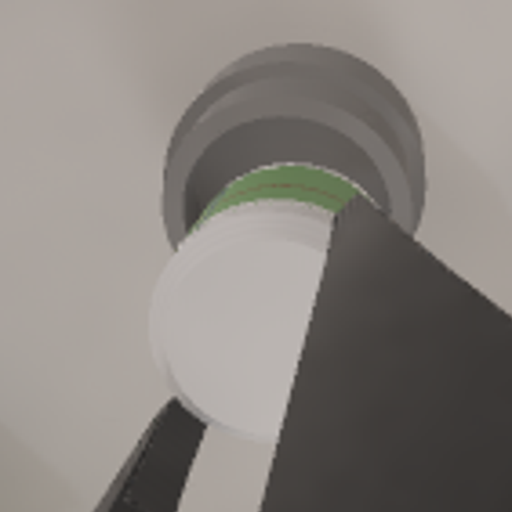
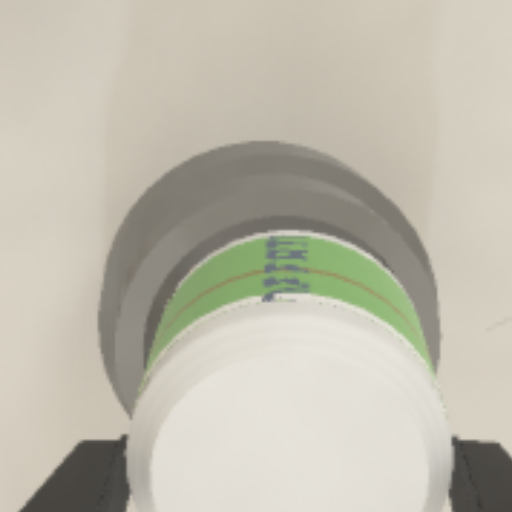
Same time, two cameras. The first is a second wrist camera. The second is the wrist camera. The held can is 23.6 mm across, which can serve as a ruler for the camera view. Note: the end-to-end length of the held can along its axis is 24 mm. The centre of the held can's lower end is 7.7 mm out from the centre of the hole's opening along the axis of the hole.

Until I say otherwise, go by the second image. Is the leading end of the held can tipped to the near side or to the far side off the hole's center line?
Near side

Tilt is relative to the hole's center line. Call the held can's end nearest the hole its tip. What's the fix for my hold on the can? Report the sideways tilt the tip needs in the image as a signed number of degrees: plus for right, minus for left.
-8°

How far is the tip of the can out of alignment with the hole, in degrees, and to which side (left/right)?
8 degrees, right

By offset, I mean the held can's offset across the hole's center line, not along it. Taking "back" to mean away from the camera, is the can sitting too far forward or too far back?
too far forward

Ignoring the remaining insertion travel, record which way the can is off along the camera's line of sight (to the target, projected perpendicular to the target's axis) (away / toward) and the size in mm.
Toward, 2.5 mm
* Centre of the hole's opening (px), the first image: [287, 214]
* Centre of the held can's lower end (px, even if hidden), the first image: [296, 254]
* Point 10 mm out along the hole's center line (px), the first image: [276, 250]
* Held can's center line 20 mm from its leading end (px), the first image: [275, 323]
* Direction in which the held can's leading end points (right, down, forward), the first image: [-0.02, -0.20, 0.98]
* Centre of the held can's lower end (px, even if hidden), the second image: [289, 350]
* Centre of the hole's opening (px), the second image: [280, 350]
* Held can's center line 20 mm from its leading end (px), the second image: [289, 456]
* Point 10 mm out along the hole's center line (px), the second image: [293, 386]
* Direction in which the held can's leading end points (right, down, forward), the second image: [0.00, -0.50, 0.87]
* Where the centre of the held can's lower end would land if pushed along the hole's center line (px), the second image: [279, 325]
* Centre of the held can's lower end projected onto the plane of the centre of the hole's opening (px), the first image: [303, 226]

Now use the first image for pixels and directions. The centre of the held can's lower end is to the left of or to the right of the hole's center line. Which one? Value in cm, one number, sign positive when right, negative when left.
0.24

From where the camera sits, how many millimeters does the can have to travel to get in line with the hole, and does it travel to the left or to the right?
2.4 mm, to the left
